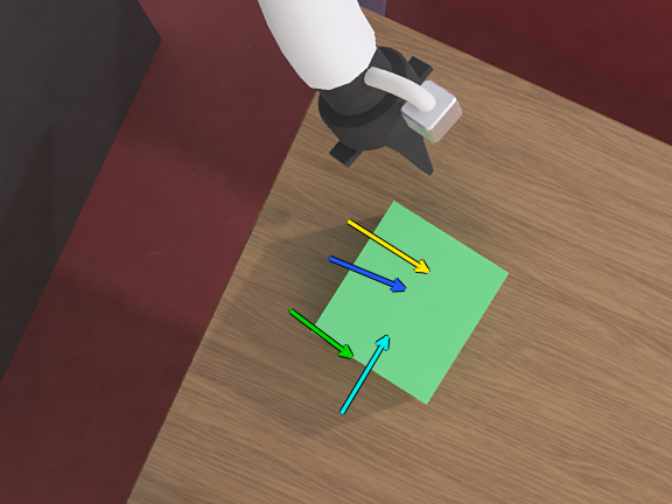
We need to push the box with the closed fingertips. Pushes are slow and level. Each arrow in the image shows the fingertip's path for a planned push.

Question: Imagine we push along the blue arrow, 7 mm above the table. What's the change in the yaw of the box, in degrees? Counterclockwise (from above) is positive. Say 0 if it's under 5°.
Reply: -13
